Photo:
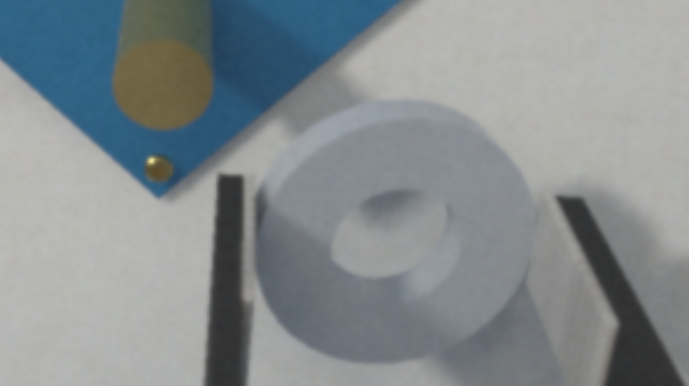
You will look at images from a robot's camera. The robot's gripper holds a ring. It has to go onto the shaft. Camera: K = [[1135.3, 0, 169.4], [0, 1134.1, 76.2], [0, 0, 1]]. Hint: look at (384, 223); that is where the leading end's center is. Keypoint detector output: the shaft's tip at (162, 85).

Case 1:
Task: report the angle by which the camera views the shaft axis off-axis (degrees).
26.4
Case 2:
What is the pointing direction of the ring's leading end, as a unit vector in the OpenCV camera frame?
[-0.09, -0.40, 0.91]
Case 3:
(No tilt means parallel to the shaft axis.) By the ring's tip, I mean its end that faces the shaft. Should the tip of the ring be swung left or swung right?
It should be swung right.
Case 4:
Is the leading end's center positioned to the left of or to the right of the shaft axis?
Right
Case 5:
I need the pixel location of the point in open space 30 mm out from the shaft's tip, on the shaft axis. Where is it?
(155, 195)
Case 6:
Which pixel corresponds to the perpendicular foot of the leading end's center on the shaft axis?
(161, 100)
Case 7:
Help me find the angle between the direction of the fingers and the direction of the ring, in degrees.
9.2
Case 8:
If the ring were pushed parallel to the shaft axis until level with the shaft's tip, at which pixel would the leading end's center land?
(379, 205)
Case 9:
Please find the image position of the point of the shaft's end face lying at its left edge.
(112, 91)
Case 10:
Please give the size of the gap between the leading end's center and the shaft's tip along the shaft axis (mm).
4.8
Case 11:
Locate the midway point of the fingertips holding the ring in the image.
(391, 228)
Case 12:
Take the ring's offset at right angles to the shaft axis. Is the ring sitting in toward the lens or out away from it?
out
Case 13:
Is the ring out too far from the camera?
Yes
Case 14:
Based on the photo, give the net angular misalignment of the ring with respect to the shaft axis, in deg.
7.0
